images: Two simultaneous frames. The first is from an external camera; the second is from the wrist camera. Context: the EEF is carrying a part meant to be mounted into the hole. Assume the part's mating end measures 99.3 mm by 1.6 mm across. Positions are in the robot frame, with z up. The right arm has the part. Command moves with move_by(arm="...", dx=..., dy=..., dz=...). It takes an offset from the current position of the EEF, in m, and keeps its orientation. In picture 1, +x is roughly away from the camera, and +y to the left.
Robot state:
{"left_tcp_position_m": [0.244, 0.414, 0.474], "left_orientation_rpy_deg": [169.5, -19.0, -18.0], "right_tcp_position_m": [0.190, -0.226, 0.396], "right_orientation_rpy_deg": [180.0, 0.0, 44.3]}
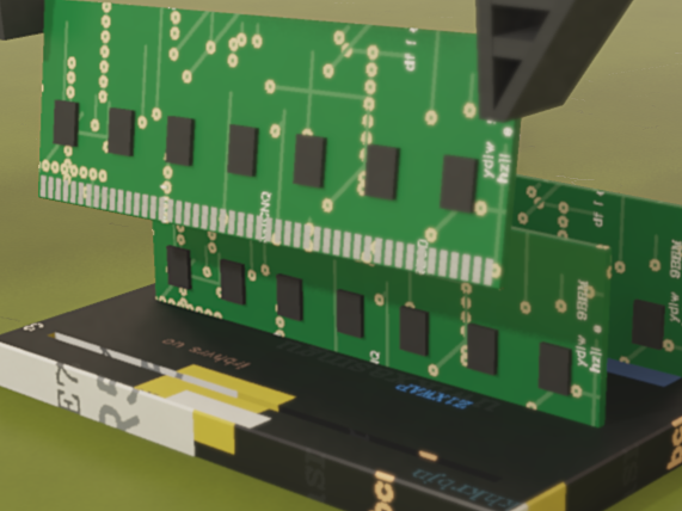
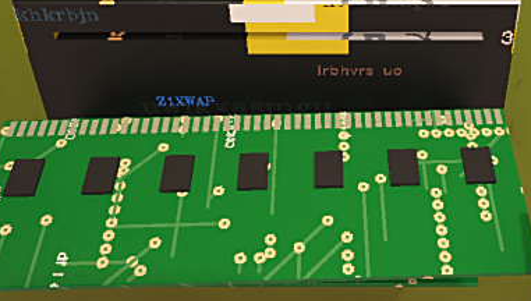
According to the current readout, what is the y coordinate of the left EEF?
0.414
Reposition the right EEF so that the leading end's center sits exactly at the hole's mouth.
move_by(arm="right", dx=0.000, dy=0.000, dz=-0.027)
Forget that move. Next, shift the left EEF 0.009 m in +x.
move_by(arm="left", dx=0.009, dy=0.000, dz=0.000)
